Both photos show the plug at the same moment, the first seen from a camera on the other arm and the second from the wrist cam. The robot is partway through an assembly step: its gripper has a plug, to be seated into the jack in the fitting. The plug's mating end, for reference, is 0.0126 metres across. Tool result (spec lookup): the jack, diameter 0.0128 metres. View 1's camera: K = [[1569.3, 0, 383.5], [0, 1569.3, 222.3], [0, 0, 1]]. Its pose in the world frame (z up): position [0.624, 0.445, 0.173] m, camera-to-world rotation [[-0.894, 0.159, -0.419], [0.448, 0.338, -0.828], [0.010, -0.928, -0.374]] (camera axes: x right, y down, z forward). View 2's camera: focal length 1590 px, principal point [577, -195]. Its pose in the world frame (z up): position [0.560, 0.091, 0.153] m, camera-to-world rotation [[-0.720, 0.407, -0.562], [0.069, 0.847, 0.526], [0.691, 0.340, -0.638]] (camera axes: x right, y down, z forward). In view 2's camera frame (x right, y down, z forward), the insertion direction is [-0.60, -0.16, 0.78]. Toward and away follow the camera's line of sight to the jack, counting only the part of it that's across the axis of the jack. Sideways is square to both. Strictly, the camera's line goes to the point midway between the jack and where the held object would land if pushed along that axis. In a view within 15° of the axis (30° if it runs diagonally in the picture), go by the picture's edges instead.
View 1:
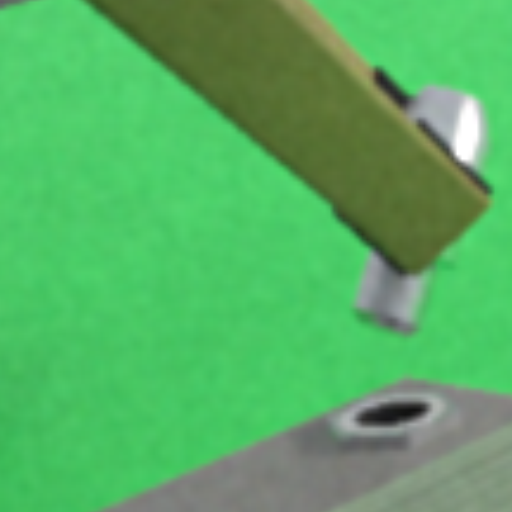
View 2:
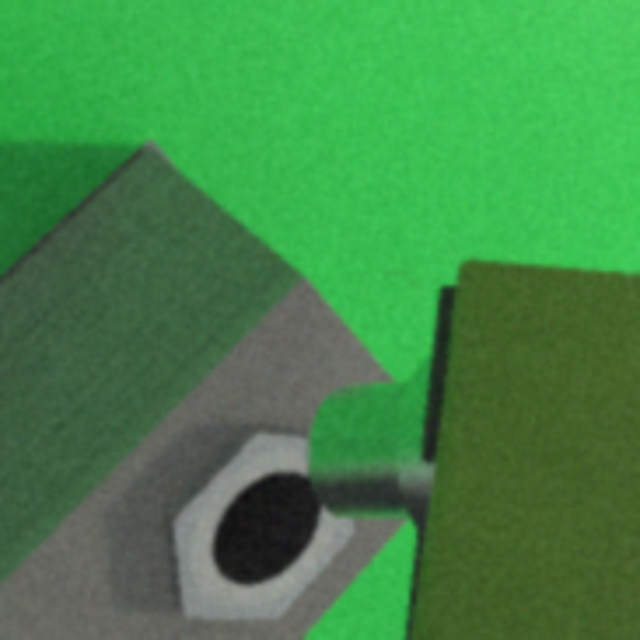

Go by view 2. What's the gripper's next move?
Swing the plug's tail end 34° left, pivoting on its tip. Move the plug 9 mm left and 10 mm to the far side. Then guide it straight in.
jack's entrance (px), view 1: [392, 413]
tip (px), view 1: [383, 330]
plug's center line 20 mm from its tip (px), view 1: [416, 220]
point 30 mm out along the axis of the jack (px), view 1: [362, 236]
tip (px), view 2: [331, 451]
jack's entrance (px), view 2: [267, 527]
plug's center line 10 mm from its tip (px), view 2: [414, 448]
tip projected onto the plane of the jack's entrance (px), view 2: [284, 405]
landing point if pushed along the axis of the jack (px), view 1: [393, 387]
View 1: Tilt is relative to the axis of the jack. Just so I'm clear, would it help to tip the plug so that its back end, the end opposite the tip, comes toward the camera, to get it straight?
Yes
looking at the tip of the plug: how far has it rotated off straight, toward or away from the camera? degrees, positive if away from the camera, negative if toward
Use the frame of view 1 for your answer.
-23°
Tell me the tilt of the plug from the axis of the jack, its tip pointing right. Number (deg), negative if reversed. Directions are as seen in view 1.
-26
